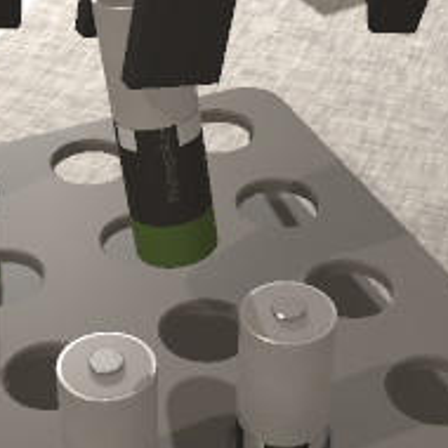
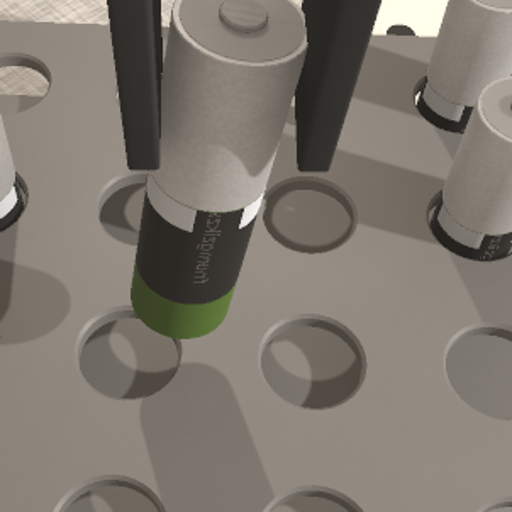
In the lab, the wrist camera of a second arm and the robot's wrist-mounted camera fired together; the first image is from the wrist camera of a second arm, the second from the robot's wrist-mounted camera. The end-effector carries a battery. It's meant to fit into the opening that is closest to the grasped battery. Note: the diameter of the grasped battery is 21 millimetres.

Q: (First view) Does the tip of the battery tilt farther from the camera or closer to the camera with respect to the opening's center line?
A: Closer

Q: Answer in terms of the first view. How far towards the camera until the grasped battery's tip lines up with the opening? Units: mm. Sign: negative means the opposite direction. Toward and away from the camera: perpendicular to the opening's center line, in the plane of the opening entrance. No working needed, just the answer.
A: 9.8

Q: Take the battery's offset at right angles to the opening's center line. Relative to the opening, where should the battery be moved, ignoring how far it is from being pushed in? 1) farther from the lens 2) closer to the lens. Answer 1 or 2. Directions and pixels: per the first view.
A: 2

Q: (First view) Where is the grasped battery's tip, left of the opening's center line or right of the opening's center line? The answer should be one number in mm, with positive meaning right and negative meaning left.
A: -7.3

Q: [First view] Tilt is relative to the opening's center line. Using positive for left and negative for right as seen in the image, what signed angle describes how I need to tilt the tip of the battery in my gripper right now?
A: 8°

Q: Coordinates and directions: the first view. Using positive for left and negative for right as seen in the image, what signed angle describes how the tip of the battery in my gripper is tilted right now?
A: -8°
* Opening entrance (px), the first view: (205, 329)
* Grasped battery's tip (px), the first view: (177, 246)
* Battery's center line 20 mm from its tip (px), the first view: (166, 178)
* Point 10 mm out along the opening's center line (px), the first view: (206, 299)
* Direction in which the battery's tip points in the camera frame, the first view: [0.15, 0.84, 0.51]
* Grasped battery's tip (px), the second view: (179, 298)
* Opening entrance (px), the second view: (127, 351)
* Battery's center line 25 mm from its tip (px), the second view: (197, 220)
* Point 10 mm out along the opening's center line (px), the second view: (125, 329)
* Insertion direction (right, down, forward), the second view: [0.00, 0.53, 0.85]
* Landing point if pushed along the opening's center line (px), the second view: (180, 343)
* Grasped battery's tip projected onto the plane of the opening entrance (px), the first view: (177, 304)

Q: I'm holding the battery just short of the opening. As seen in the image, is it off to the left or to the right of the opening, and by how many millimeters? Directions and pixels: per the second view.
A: To the right, 12.2 mm

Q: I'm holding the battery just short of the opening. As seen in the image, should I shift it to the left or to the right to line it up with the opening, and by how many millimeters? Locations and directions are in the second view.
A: To the left, 12.2 mm

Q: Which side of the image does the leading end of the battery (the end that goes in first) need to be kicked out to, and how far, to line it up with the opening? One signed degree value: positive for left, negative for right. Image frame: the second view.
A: -8°

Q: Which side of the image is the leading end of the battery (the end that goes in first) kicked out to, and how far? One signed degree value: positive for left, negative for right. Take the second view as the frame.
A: 8°
